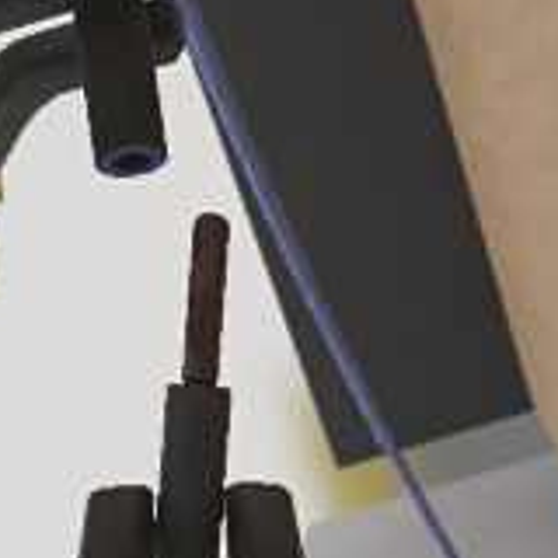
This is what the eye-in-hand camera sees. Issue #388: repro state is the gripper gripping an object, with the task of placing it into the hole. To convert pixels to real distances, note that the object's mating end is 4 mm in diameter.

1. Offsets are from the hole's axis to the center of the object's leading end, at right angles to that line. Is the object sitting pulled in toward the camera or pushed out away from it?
Pulled in toward the camera, 7.2 mm.
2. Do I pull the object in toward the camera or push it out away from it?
Push it out away from the camera, 7.2 mm.
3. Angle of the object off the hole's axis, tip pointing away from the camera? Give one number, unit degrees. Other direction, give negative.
-5
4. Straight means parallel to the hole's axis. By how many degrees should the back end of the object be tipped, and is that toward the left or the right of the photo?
13°, toward the right.
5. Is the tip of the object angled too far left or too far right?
Too far right
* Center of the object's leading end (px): [212, 216]
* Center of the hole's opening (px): [131, 161]
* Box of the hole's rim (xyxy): [112, 153, 150, 170]
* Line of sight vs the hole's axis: 66°
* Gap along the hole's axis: 10.3 mm
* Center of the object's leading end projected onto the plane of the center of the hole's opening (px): [198, 122]
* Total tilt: 14°
